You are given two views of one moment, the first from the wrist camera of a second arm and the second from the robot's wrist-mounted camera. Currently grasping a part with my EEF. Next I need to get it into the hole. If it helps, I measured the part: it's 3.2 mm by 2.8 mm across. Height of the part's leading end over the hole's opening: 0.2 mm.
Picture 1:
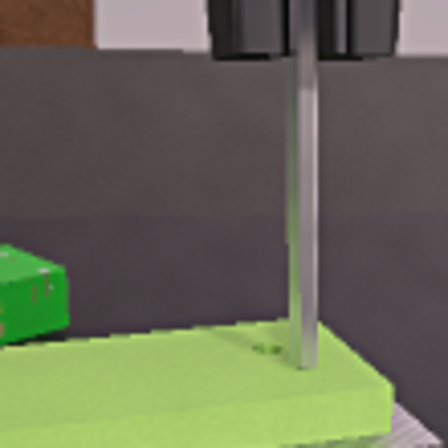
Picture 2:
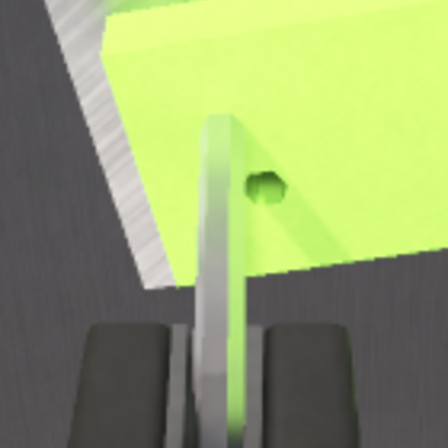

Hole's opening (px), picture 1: (267, 349)
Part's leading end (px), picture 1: (303, 365)
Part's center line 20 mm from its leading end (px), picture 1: (302, 171)
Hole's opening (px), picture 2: (265, 188)
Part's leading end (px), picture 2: (222, 127)
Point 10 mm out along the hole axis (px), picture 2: (260, 276)
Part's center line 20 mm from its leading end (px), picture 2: (219, 306)
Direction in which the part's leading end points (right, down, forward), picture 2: [-0.04, -0.64, 0.76]
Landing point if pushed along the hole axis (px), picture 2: (222, 126)
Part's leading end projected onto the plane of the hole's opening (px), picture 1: (303, 367)
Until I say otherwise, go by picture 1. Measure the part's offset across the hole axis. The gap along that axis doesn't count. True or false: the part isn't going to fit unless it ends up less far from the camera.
False
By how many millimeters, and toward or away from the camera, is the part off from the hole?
5.1 mm toward the camera.
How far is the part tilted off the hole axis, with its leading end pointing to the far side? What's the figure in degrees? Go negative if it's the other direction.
2
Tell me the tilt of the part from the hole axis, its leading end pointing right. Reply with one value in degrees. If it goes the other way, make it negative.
2
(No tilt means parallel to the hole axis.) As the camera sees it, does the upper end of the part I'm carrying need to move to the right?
Yes
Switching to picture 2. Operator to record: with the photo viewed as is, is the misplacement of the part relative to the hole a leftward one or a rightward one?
Leftward
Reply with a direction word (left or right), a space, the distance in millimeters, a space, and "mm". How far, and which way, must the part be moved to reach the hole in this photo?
right 3.4 mm
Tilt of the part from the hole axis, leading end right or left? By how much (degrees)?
2° left
